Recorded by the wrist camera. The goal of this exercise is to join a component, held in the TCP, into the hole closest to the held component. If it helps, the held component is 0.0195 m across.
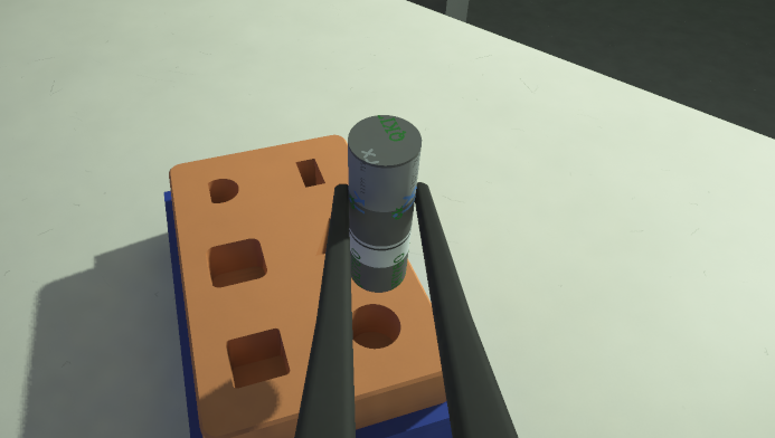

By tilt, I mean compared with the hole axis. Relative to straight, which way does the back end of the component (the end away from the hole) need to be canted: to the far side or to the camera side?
Far side
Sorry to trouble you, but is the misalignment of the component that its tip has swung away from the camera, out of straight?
Yes
